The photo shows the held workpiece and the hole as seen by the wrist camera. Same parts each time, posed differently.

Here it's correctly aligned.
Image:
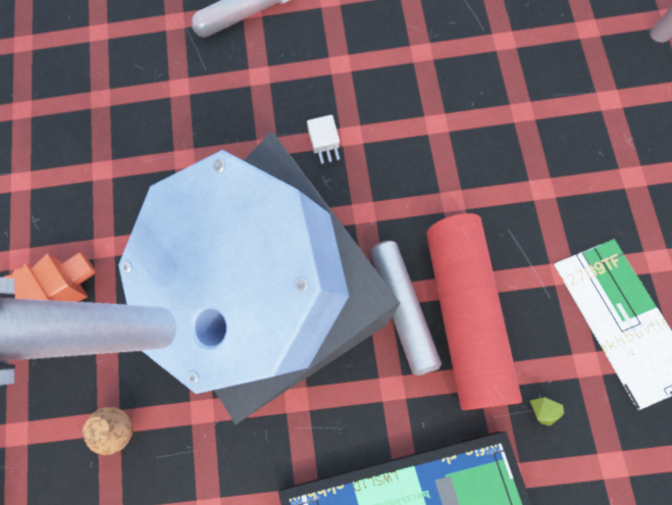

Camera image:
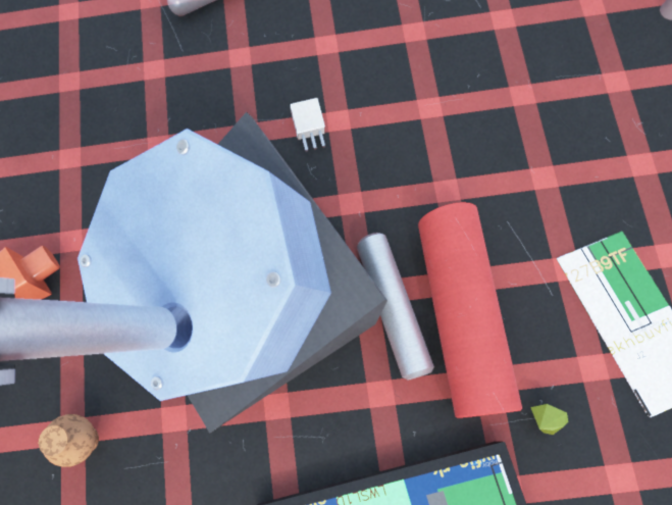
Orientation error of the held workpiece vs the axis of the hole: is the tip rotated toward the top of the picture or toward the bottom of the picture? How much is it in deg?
0 deg

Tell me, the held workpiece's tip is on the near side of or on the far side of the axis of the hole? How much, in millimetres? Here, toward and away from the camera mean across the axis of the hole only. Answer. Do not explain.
1.9 mm to the near side

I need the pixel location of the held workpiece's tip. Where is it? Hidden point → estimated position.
x=163, y=328

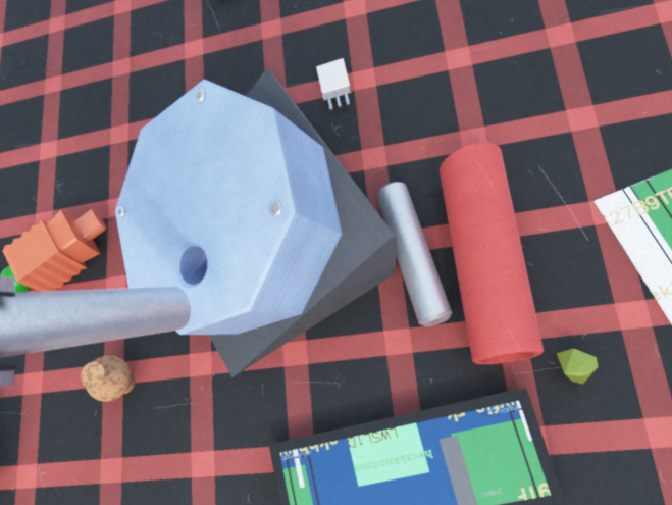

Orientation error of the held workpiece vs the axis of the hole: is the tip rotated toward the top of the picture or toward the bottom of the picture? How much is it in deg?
7 deg up

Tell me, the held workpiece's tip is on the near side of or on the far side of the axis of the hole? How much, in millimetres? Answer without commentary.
20.0 mm to the near side

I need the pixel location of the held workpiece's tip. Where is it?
x=179, y=307

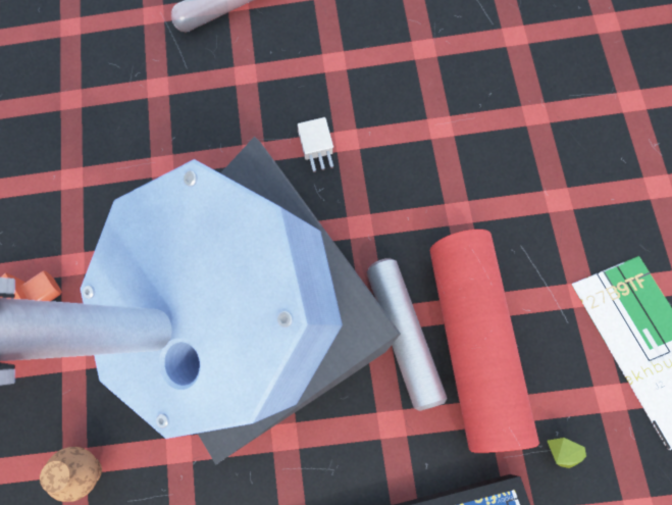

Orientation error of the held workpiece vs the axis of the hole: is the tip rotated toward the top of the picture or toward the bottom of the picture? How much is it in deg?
0 deg

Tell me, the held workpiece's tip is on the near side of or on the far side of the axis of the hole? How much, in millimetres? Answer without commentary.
6.3 mm to the far side

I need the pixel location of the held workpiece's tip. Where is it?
x=158, y=330

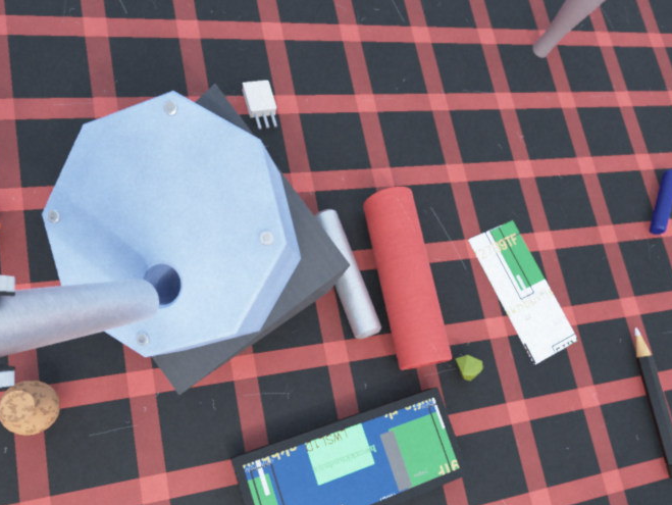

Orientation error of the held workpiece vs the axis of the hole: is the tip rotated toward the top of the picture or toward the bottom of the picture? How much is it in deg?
9 deg up

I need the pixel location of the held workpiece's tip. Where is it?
x=143, y=299

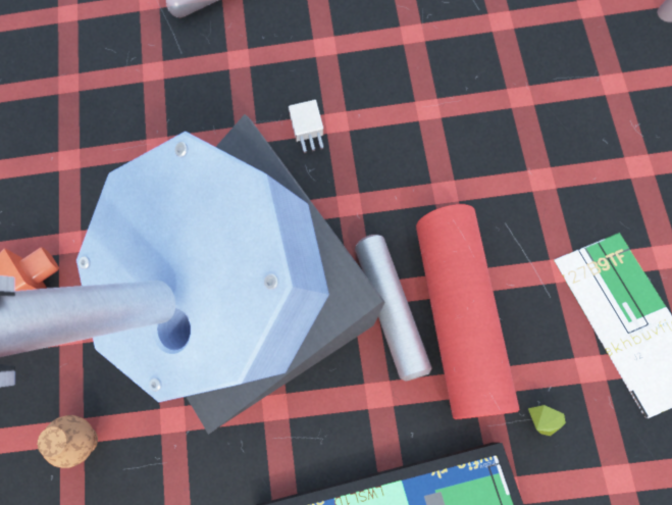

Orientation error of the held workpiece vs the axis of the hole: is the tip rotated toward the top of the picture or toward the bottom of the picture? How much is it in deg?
9 deg up

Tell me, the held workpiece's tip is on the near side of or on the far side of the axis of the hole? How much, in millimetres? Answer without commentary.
3.0 mm to the near side

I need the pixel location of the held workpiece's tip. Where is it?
x=162, y=301

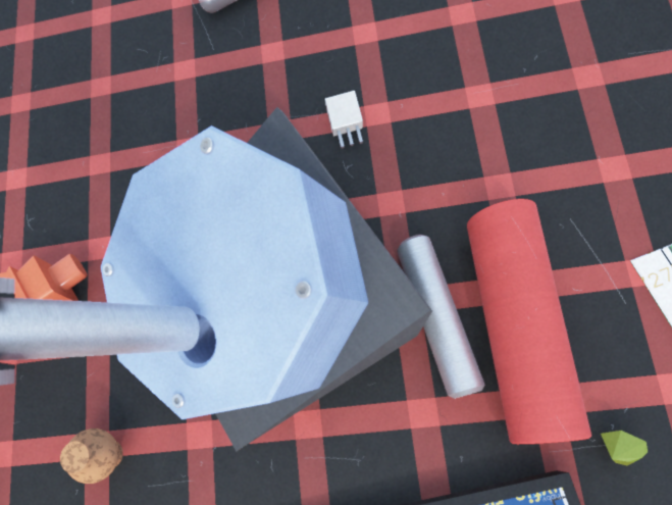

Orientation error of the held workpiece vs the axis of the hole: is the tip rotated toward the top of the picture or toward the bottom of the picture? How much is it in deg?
0 deg

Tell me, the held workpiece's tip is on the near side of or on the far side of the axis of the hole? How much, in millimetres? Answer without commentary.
0.7 mm to the far side

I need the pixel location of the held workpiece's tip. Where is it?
x=188, y=328

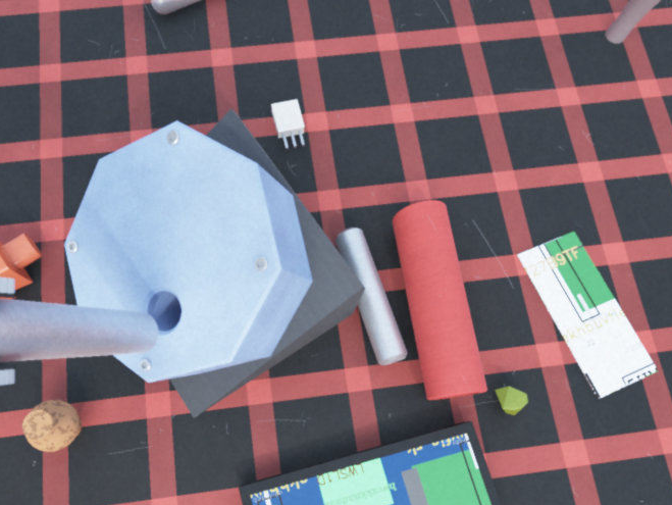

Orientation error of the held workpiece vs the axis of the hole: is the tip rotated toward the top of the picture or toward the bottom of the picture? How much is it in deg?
1 deg down

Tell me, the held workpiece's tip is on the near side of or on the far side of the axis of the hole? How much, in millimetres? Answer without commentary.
0.6 mm to the near side

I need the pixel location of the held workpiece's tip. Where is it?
x=143, y=332
